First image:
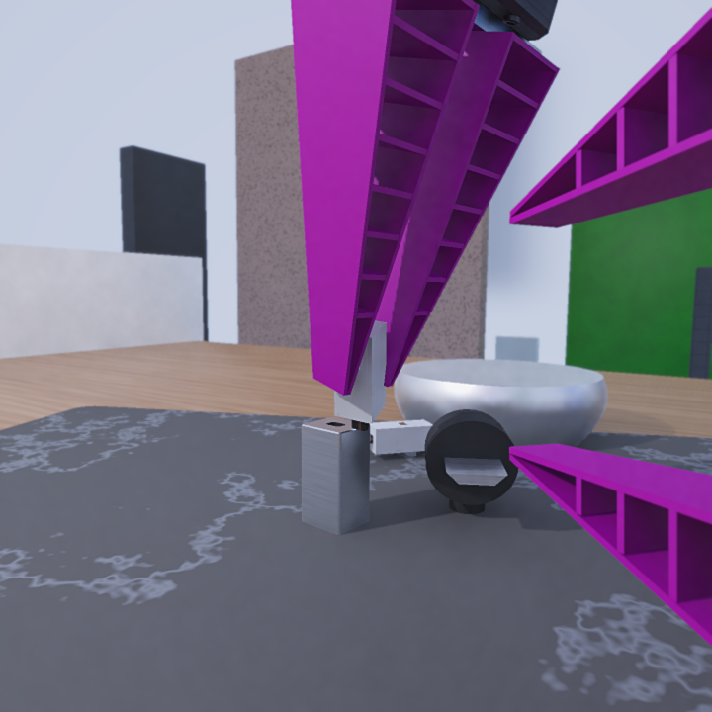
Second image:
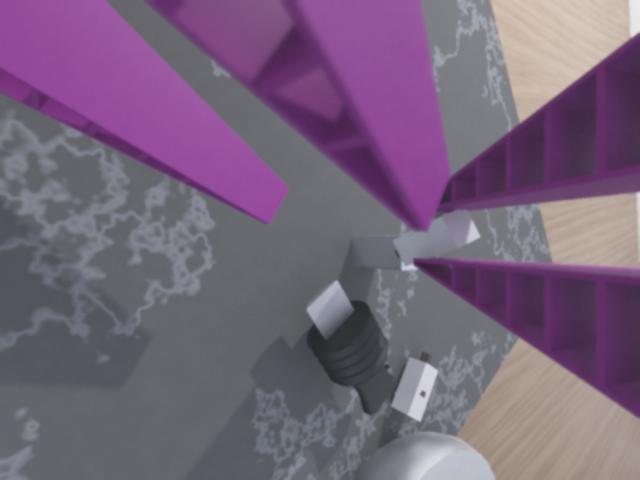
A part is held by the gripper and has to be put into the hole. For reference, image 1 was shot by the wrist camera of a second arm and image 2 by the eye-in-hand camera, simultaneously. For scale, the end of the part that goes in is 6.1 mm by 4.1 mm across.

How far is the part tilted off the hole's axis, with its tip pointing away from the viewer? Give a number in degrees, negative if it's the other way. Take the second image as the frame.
13
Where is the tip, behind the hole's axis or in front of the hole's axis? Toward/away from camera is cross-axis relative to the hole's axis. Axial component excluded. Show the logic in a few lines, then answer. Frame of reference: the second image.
The second image: tip at (400, 252), hole at (415, 252)
The first image: tip at (360, 427), hole at (335, 424)
Let g be the gap along the axis, d the offset away from the second image's camera, and s the offset downward in the second image
s ≈ 0.1 mm
In the second image it looks -6.7 mm out along the axis: 0.78 g + 0.62 d = -6.7
In the first image it looks 8.5 mm across the axis (right is positive): -0.71 d + 0.7 s = 8.5
Solving: g = 0.8 mm, d = -11.9 mm
So: in front
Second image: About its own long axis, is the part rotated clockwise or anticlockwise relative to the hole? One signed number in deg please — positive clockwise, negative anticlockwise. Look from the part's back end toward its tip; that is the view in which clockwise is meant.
-18
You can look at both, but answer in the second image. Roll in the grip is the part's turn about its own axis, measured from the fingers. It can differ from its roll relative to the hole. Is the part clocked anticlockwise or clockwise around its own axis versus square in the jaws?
anticlockwise
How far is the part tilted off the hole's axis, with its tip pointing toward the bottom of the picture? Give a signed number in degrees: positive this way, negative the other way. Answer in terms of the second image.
15
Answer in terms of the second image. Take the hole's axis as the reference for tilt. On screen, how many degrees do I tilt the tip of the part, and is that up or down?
15°, up
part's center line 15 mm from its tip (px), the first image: (360, 389)
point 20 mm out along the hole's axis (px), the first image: (336, 369)
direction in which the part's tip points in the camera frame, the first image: [0.01, 0.90, 0.43]
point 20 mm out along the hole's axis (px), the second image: (452, 253)
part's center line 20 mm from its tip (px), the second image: (429, 240)
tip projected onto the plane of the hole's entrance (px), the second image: (399, 252)
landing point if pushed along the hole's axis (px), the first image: (360, 430)
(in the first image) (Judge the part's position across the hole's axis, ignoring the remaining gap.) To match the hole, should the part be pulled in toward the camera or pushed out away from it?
Pushed out
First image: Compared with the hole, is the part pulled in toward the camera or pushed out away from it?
Pulled in
